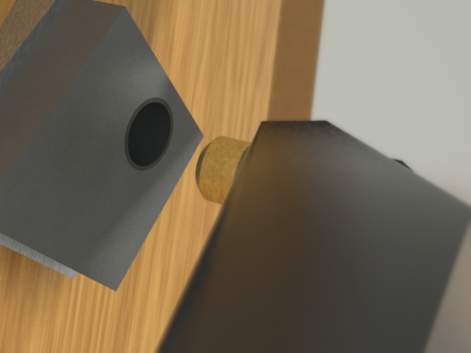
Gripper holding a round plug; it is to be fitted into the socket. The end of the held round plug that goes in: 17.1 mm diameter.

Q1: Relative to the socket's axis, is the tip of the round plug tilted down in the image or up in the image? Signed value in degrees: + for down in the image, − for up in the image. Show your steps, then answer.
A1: Tip at [206, 166]
10 mm back along its center line: [241, 175]
If it were straight, that would be at [240, 177]
The difference has a component of 2.7 px up in the image
At about 3.98 px/mm, that's 2.7 / 3.98 = 0.7 mm
Its rear end leans asin(0.7 / 10) = 4° that way, so its tip points down in the image
So: 4

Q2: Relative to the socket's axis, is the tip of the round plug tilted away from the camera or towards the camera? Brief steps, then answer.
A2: If it were straight, the round plug would be seen about 61° from end-on
It's seen about 65° from end-on
Its rear end leans 65 - 61 = 4° away from the camera, so its tip points towards the camera
So: towards

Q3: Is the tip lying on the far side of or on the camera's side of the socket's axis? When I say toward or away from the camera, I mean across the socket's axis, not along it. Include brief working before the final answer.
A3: Tip at [206, 166], socket at [150, 134]
Gap along the axis ≈ 16.2 mm
Pushed straight in, it lands at [157, 149]
Its miss has a component of 11.2 px away from the camera
Scale that way ≈ 2.2 px/mm
Offset = 11.2 / 2.2 = 5.1 mm
So: far side

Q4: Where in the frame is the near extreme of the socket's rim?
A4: [130, 127]

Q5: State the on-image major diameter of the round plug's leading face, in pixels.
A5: 46

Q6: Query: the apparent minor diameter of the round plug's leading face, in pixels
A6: 19

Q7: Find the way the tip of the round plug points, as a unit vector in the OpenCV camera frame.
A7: [-0.90, -0.23, 0.36]
